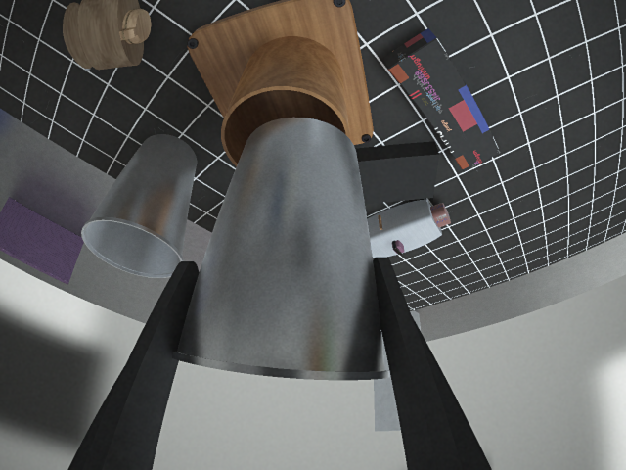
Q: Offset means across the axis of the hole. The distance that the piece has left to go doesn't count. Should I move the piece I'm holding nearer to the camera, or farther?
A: I should move it nearer.
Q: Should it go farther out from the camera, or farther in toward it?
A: Farther in toward the camera, 3.5 mm.
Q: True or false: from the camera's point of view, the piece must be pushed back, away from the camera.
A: False
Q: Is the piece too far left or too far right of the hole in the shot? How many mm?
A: Right, 7.3 mm
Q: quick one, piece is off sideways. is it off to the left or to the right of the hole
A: to the right
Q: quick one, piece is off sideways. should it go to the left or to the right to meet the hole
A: to the left
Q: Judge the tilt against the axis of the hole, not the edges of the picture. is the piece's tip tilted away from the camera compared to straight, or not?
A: no
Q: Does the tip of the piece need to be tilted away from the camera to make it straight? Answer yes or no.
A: yes
